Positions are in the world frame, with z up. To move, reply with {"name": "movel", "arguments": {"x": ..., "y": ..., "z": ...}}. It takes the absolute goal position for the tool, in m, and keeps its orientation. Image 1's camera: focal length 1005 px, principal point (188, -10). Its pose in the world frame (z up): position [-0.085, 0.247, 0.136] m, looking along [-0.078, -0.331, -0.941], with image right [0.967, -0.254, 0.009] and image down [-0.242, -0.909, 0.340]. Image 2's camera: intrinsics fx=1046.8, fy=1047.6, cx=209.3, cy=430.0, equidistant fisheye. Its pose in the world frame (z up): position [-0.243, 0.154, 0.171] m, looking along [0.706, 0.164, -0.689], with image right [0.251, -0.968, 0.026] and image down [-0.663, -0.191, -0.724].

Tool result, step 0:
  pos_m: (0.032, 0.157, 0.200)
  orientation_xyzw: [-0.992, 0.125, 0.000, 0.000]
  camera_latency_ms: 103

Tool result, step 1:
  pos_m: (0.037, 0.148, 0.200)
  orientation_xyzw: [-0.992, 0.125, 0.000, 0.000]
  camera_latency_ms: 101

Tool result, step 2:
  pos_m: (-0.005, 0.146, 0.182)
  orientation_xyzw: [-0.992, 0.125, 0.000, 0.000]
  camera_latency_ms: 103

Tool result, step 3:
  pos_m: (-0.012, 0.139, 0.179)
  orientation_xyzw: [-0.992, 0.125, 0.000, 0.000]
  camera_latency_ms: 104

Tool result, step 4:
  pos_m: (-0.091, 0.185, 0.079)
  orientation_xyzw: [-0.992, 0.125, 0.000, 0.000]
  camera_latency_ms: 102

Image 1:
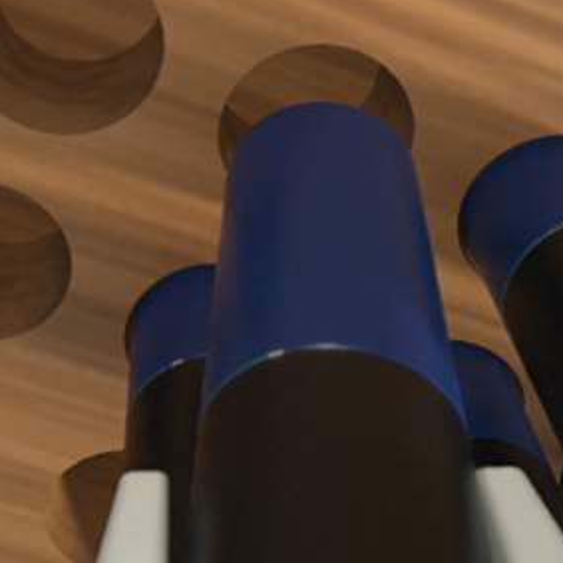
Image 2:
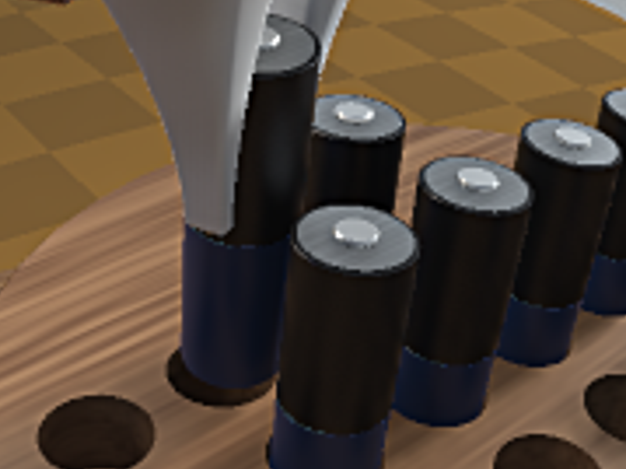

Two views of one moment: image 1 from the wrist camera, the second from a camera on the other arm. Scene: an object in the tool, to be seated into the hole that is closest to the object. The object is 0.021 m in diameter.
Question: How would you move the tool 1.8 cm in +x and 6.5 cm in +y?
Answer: {"name": "movel", "arguments": {"x": -0.073, "y": 0.250, "z": 0.079}}

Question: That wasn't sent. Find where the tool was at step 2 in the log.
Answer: (-0.005, 0.146, 0.182)
